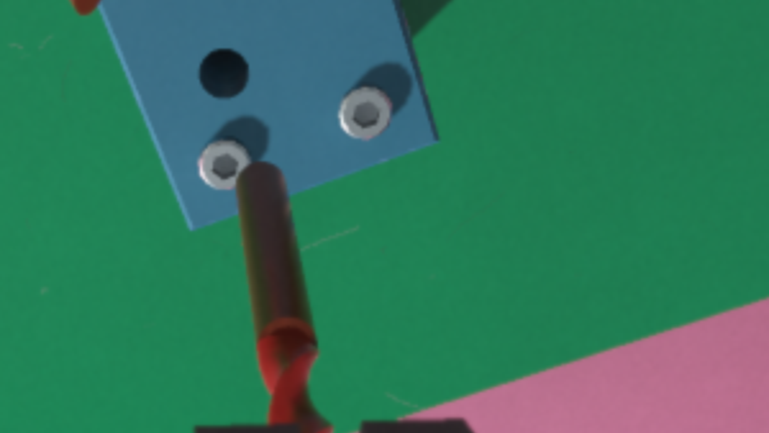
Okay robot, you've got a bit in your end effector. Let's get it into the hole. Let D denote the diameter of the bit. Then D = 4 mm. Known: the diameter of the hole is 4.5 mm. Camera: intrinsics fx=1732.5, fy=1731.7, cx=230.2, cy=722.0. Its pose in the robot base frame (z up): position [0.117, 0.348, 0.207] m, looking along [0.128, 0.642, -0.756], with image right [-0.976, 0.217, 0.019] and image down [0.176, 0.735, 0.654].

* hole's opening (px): [224, 73]
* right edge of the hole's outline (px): [249, 72]
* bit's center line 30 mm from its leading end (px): [289, 359]
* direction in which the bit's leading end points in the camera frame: [-0.05, -0.62, 0.78]
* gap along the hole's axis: 23 mm
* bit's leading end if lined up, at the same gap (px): [228, 182]
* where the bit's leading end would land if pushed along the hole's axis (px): [252, 75]
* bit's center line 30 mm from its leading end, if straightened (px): [275, 376]
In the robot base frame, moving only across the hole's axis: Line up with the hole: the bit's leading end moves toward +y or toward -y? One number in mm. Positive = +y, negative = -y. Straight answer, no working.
-1
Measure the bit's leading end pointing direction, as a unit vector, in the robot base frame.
[0.04, 0.03, -1.00]
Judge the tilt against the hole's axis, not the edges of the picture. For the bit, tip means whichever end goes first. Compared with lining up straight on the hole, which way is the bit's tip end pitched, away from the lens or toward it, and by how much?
Away from the lens, 2.3°
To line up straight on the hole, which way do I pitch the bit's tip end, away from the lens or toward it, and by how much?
Toward the lens, 2.3°
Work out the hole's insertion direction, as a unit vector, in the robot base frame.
[0.00, 0.00, -1.00]
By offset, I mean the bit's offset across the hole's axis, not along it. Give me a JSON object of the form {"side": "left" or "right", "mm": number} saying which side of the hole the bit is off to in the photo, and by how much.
{"side": "right", "mm": 2}
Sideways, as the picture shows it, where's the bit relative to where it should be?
Too far right
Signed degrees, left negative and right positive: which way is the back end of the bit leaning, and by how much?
+1.9°
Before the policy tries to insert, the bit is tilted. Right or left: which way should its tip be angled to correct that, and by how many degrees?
Right, 1.9 degrees
